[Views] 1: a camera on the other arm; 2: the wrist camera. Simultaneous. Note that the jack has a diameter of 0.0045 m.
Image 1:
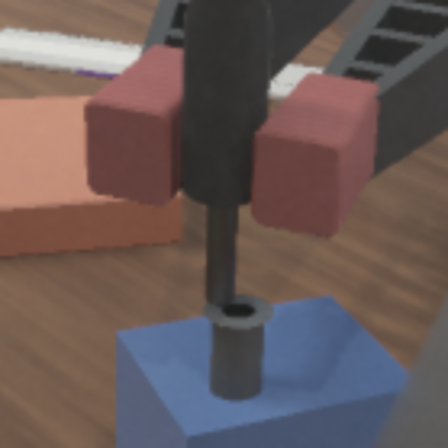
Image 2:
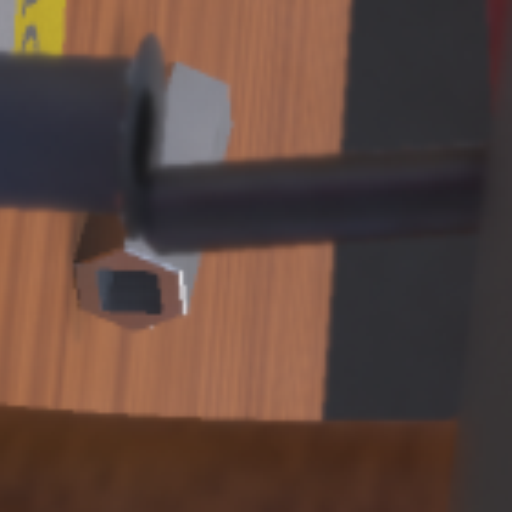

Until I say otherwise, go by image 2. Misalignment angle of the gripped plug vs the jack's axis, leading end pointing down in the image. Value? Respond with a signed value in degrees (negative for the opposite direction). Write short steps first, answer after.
Leading end at [144, 211]
10 mm back along its center line: [362, 196]
If it were straight, that would be at [360, 222]
The difference has a component of 25.6 px up in the image
At about 22.52 px/mm, that's 25.6 / 22.52 = 1.1 mm
Its back end leans asin(1.1 / 10) = 6° that way, so its leading end points down in the image
=> 6

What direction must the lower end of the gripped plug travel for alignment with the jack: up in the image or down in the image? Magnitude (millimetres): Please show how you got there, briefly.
Leading end at [144, 211], jack at [142, 136]
Gap along the axis ≈ 0.3 mm
Pushed straight in, it lands at [137, 211]
Its miss has a component of 75.6 px down in the image
Scale that way ≈ 22.45 px/mm
Offset = 75.6 / 22.45 = 3.4 mm
=> Up, 3.4 mm

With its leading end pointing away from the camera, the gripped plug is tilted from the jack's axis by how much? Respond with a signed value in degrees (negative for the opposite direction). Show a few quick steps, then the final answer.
If it were straight, the gripped plug would be seen about 78° from end-on
It's seen about 83° from end-on
Its back end leans 83 - 78 = 5° away from the camera, so its leading end points towards the camera
=> -5
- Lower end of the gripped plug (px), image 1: [219, 300]
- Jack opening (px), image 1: [238, 311]
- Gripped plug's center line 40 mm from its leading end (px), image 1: [228, 28]
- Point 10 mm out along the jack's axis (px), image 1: [241, 243]
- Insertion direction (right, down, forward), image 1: [-0.10, 0.92, 0.37]
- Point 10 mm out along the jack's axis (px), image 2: [357, 146]
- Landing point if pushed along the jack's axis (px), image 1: [219, 302]

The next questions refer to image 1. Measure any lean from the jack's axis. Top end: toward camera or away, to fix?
away

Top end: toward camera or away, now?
toward
